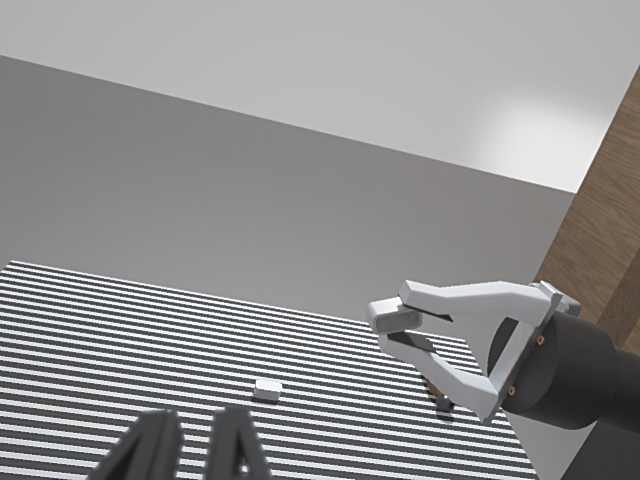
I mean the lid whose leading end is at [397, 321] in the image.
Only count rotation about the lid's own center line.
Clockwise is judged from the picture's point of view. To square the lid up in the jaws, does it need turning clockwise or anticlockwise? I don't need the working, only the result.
Clockwise
